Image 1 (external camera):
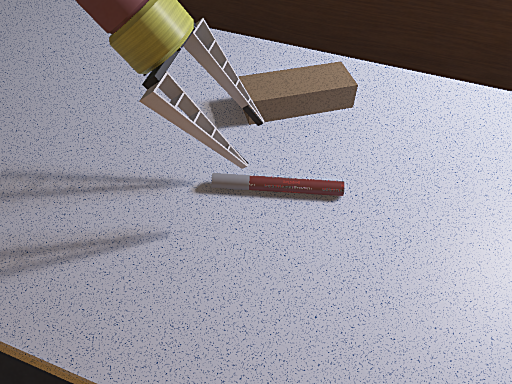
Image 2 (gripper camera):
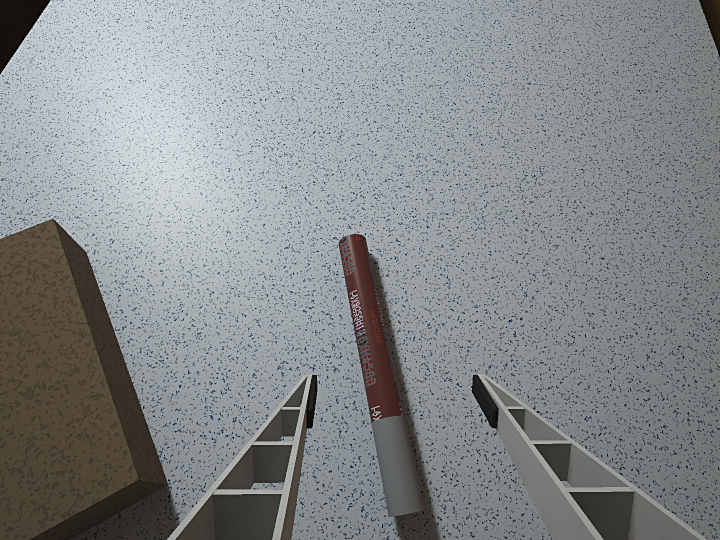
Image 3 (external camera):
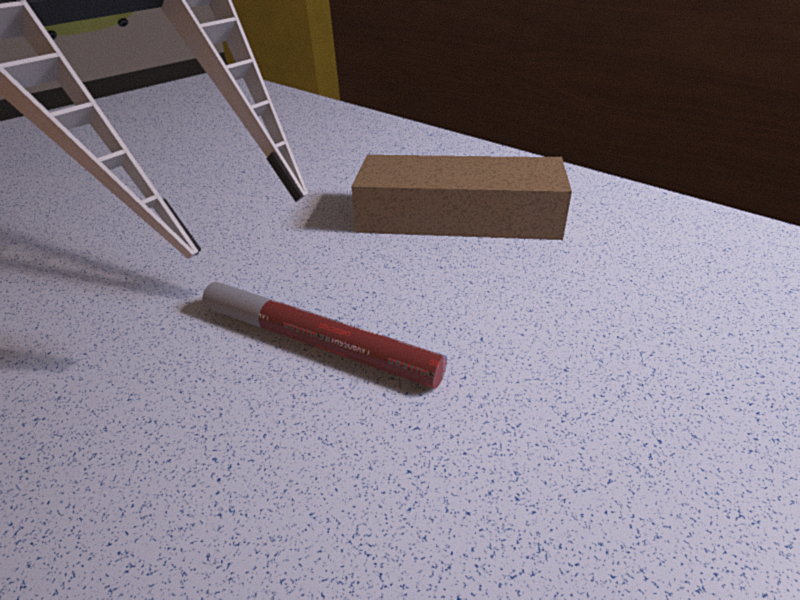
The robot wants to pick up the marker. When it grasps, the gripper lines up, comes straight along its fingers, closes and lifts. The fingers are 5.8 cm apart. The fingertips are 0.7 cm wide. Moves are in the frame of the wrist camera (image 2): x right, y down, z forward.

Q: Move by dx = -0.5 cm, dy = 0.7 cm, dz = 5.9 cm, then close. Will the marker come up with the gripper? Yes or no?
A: Yes

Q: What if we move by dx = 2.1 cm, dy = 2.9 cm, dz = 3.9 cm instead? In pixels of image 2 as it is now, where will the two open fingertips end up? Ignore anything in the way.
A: (371, 426) and (497, 425)

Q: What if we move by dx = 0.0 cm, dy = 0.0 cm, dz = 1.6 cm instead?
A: (320, 373) and (462, 373)

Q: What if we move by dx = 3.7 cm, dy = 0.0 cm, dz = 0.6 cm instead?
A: (414, 378) and (563, 378)

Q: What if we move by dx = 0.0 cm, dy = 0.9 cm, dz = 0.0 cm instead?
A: (317, 407) and (472, 407)
